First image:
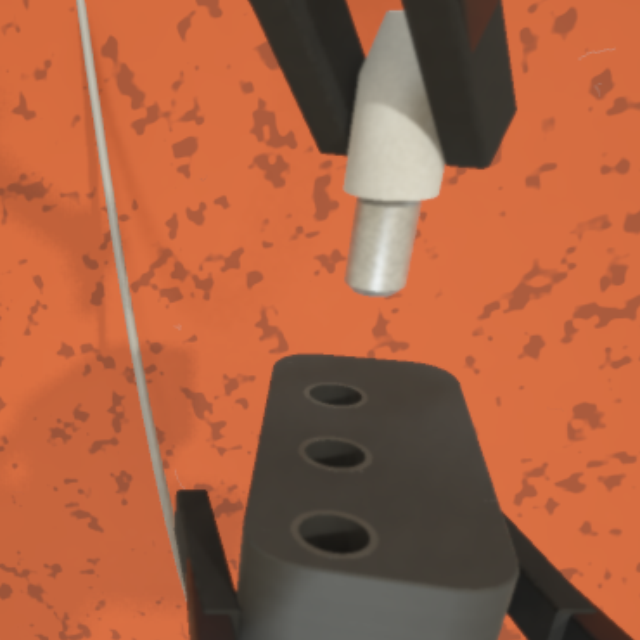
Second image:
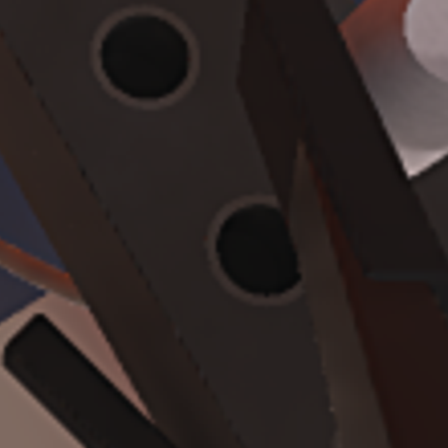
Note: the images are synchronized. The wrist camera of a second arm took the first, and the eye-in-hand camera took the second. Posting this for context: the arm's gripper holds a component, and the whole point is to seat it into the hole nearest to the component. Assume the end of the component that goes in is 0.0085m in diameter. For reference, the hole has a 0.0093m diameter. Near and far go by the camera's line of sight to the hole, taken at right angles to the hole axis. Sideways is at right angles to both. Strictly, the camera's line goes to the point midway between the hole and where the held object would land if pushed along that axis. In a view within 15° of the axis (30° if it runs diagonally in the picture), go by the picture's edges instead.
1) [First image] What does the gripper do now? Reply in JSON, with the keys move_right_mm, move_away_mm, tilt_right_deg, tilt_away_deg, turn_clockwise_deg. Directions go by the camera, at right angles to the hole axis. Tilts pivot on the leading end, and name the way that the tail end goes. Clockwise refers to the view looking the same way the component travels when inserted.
{"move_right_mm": -1.8, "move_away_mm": -3.8, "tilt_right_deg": 0, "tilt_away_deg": 1, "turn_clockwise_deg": 0}
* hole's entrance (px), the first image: [334, 453]
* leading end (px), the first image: [373, 290]
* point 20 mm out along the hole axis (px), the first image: [353, 333]
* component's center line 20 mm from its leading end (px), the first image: [398, 144]
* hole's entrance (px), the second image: [262, 249]
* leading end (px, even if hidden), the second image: [325, 147]
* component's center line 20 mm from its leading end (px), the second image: [394, 88]
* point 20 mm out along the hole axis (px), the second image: [312, 207]
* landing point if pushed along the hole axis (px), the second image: [260, 208]
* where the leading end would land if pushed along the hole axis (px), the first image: [348, 444]

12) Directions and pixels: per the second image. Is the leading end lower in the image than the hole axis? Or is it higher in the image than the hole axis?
higher

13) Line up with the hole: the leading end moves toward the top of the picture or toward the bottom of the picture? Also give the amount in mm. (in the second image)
4.2 mm down
